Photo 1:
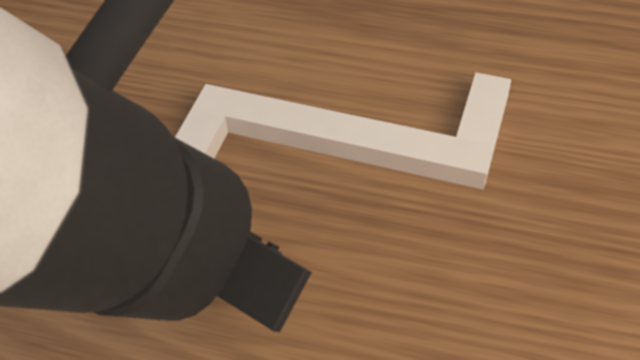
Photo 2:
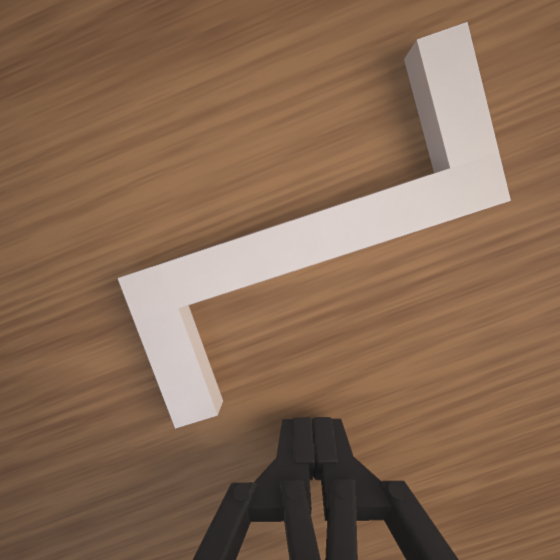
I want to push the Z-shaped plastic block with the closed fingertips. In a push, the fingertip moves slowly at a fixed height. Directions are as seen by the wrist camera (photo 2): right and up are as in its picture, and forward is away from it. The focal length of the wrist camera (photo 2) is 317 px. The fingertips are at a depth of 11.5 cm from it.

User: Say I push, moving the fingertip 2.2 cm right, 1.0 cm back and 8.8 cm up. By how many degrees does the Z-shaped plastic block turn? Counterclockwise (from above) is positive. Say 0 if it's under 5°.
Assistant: 10

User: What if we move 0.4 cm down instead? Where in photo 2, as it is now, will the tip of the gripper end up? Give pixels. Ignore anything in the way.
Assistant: [311, 439]

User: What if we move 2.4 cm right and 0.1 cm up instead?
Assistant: [376, 425]
